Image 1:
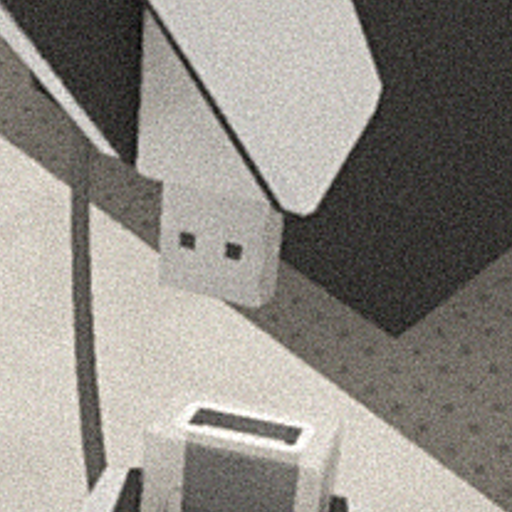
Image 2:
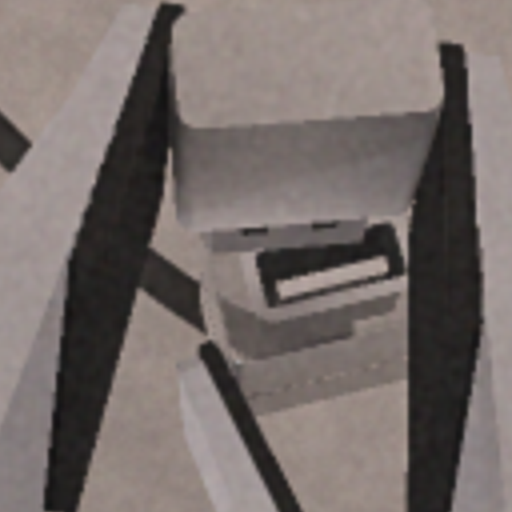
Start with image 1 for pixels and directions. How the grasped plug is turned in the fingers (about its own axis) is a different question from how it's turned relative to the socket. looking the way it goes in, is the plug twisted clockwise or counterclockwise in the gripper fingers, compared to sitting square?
counterclockwise

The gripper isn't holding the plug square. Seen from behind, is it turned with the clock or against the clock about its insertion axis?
It's turned against the clock.

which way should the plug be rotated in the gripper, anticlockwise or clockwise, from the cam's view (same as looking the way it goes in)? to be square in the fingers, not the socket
clockwise

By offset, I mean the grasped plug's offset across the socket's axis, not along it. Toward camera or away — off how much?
1.4 mm away from the camera.

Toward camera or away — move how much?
1.4 mm toward the camera.

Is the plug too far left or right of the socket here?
left

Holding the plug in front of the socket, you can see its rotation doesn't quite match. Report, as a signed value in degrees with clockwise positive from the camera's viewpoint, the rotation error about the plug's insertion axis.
+9 degrees

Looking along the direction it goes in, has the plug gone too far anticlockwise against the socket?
No
